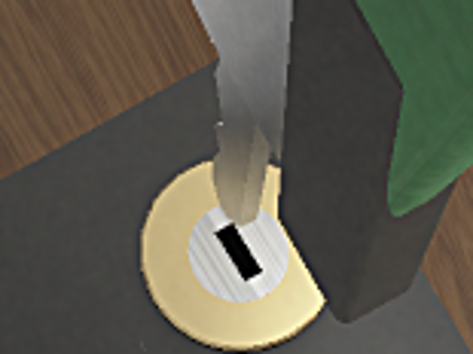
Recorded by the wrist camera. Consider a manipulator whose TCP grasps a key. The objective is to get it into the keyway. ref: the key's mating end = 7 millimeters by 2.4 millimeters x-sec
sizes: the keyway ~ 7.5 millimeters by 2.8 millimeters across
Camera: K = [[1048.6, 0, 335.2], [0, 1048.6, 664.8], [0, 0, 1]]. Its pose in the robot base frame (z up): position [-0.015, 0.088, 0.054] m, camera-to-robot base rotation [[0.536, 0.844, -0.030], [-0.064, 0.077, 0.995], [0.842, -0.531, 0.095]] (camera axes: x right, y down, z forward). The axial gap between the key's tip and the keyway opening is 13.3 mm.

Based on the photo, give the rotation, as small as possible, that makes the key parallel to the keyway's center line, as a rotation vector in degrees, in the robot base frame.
[0, 0, -5]
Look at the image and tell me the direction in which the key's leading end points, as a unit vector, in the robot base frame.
[-0.16, 0.99, 0.01]
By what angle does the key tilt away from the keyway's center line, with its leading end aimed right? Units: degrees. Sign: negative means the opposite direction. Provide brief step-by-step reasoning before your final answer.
Leading end at (231, 205)
30 mm back along its center line: (247, 81)
If it were straight, that would be at (233, 53)
The difference has a component of 14.8 px right
At about 11.29 px/mm, that's 14.8 / 11.29 = 1.3 mm
Its tail end leans asin(1.3 / 30) = 2° that way, so its leading end points left
Answer: -2
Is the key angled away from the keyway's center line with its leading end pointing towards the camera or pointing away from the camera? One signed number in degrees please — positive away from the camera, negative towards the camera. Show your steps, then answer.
If it were straight, the key would be seen about 24° from end-on
It's seen about 20° from end-on
Its tail end leans 24 - 20 = 4° towards the camera, so its leading end points away from the camera
Answer: 4
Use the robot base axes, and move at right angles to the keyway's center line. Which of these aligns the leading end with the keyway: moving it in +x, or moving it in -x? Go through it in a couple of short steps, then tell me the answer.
Move right ≈ 1.0 mm, along [0.55, 0.04, 0.84]
Move away from the camera ≈ -0.1 mm, along [-0.83, -0.06, 0.55]
x: 1.0 × 0.55 + -0.1 × -0.83 = 0.6 mm
Answer: +x
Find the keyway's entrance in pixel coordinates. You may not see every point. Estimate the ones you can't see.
(238, 252)
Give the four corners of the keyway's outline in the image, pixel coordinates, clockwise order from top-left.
(214, 232), (232, 222), (263, 271), (244, 282)
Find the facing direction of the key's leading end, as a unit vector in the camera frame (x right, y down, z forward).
[-0.15, -0.06, 0.99]
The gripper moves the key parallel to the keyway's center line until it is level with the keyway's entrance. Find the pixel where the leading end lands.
(231, 251)
